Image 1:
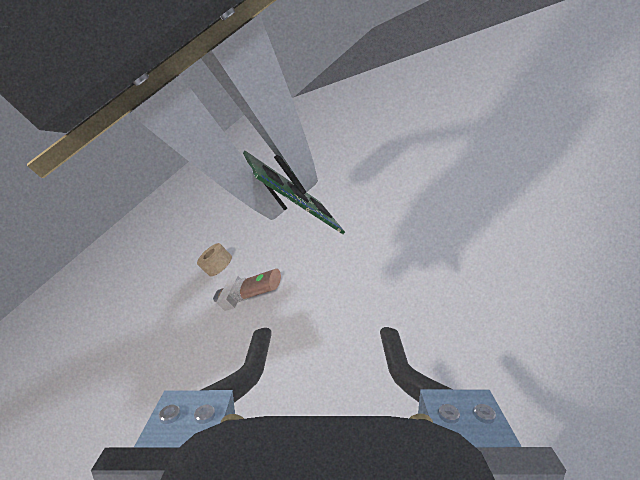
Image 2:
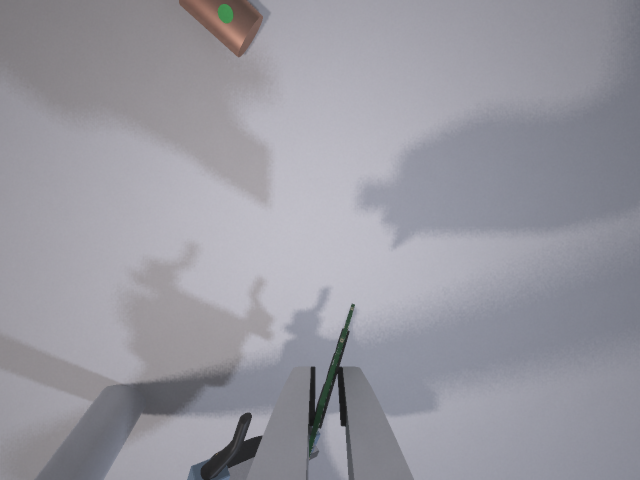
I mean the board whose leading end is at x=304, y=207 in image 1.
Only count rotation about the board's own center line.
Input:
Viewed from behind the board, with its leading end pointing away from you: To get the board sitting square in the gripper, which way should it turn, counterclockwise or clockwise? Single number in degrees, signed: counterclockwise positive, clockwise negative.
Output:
18.2
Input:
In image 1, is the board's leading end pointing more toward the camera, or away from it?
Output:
toward
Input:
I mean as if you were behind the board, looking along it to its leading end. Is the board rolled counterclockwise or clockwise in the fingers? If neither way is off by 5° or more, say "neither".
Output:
clockwise
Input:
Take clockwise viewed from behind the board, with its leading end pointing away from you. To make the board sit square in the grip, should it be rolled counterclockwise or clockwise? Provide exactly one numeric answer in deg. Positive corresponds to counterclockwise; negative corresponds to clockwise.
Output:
18.2
